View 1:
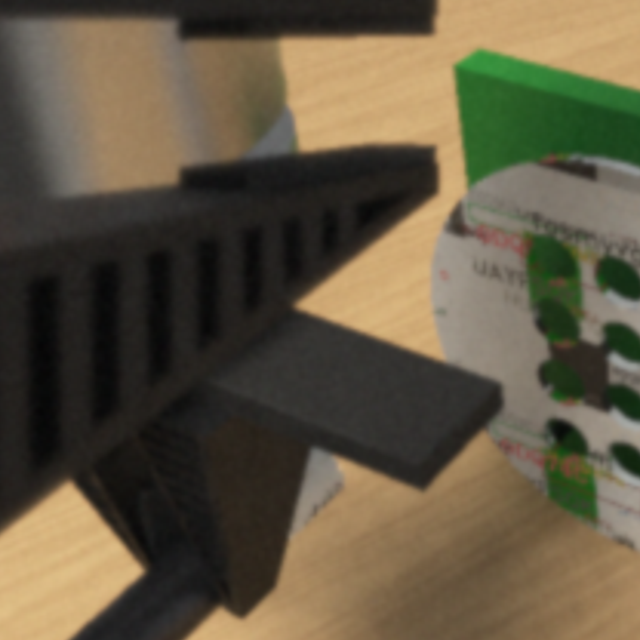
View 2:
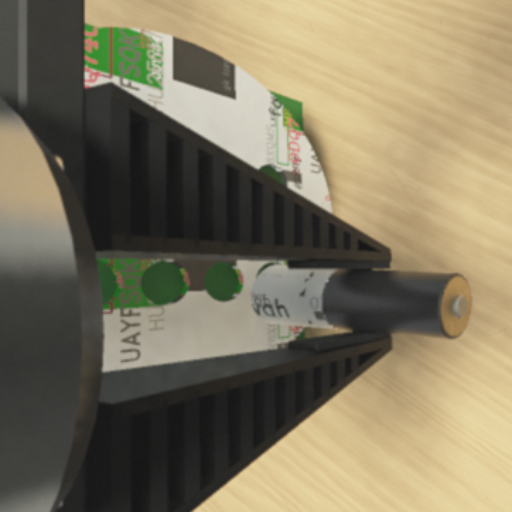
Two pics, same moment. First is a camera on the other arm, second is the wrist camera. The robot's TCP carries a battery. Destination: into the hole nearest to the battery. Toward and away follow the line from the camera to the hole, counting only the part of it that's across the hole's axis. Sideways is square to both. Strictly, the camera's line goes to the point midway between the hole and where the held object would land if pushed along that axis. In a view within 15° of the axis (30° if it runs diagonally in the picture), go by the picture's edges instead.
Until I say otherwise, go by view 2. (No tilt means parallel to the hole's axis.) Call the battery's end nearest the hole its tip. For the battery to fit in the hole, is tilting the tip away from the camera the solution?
Yes
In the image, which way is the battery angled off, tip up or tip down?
Tip up
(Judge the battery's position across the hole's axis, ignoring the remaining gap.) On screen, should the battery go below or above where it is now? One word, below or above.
above
